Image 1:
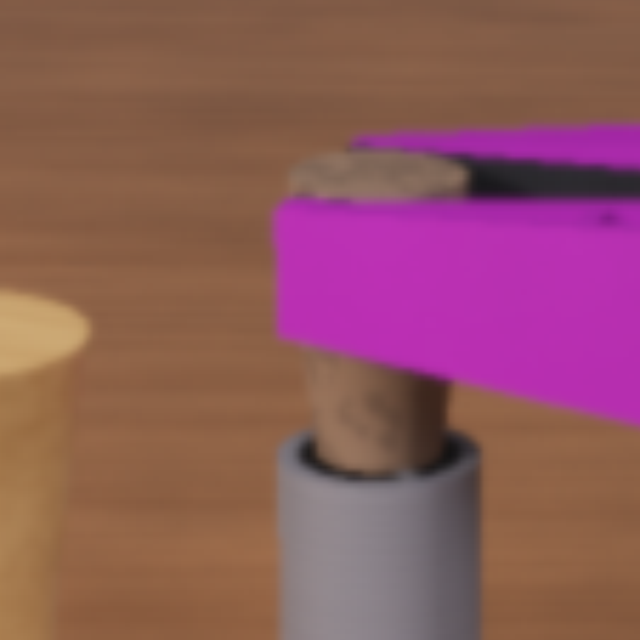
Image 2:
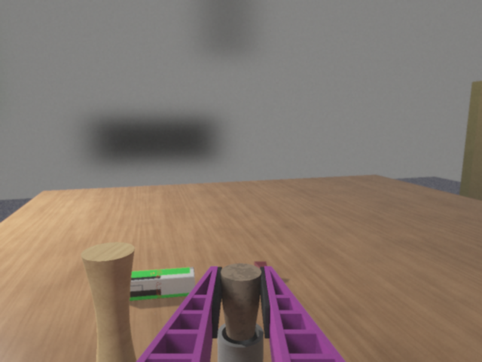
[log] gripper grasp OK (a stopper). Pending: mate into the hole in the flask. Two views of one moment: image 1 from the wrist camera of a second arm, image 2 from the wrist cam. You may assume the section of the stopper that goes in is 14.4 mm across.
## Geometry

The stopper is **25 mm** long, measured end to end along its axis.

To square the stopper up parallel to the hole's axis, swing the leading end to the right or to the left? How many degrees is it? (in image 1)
0°

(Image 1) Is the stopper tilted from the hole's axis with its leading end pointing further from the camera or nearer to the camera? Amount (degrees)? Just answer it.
0°
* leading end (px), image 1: (379, 450)
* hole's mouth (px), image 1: (379, 453)
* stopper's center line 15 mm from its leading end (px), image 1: (378, 287)
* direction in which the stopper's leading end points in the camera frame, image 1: [-0.02, 0.92, 0.39]
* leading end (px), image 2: (240, 332)
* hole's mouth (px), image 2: (240, 332)
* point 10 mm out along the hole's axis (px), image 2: (240, 308)
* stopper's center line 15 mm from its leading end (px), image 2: (240, 296)
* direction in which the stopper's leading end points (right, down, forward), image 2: [-0.01, 0.98, 0.18]
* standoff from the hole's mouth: 0.2 mm
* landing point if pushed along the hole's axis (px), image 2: (240, 332)
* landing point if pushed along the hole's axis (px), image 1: (379, 453)
